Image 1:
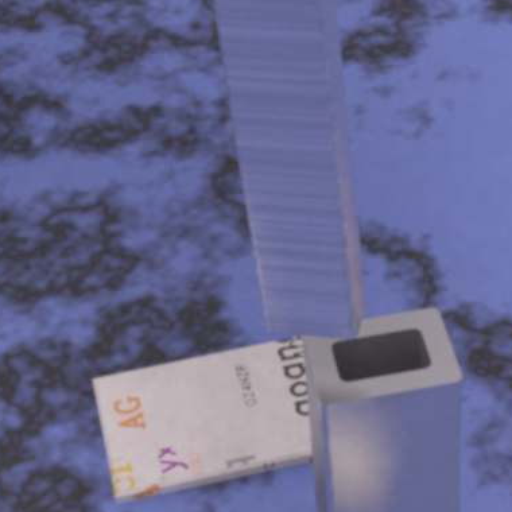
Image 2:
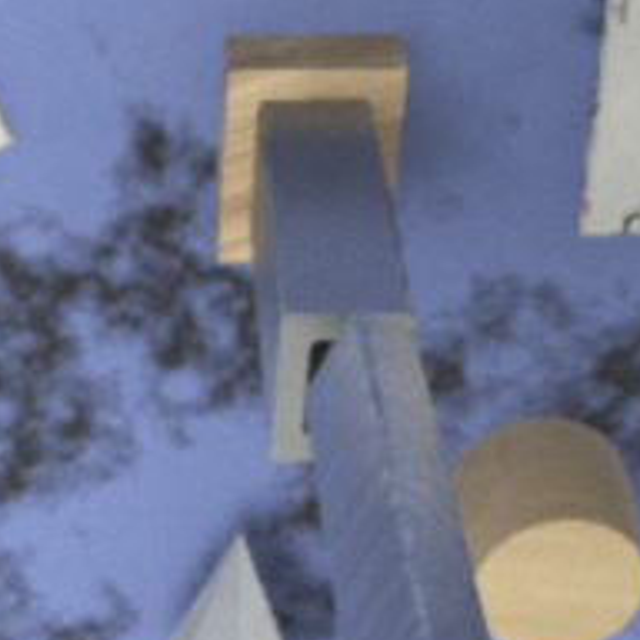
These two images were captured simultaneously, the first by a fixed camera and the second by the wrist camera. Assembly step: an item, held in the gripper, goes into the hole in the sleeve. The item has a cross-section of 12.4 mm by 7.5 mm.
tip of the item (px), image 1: (316, 315)
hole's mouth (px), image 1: (381, 354)
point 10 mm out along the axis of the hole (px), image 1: (379, 302)
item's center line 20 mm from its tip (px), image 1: (300, 200)
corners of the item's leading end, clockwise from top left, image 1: (277, 292), (367, 300), (356, 340), (263, 331)
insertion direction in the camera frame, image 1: [0.04, 0.72, 0.70]
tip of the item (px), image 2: (358, 367)
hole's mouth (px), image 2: (340, 389)
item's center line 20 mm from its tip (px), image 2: (378, 466)
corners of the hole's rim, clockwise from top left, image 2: (310, 339), (382, 339), (370, 436), (301, 436)
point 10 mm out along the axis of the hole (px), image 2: (348, 438)
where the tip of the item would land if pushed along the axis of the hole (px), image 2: (351, 323)
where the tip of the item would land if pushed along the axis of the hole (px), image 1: (319, 363)
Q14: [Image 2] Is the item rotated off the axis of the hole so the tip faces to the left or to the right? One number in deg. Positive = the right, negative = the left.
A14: -1
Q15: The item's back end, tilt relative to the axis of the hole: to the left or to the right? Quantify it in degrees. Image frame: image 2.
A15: 1° right
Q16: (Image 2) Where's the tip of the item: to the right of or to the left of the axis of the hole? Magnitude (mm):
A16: 2.2 mm right
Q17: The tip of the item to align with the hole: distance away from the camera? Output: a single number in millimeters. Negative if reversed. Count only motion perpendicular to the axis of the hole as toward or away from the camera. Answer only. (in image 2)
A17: 8.2
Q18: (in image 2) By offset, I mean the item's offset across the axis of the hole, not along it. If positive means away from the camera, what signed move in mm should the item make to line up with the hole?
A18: +8.2 mm
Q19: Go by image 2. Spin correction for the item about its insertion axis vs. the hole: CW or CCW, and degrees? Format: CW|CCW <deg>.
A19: CCW 24
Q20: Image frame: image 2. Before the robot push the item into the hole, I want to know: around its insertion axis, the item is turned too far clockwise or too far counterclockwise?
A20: Too far clockwise
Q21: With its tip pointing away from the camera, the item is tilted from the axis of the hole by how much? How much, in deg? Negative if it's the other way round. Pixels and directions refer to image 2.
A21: 2
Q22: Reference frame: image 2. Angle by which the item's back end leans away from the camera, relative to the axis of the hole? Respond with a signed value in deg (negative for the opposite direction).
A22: -2
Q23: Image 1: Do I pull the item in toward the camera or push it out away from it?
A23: Push it out away from the camera, 1.1 mm.
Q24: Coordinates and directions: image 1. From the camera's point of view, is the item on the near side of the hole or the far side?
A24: The near side.
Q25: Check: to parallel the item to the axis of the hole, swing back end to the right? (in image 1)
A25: yes
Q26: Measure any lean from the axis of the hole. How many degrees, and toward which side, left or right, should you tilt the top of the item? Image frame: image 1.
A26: 3 degrees, right
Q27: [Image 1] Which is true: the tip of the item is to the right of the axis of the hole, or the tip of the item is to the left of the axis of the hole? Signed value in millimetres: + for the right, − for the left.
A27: -8.4
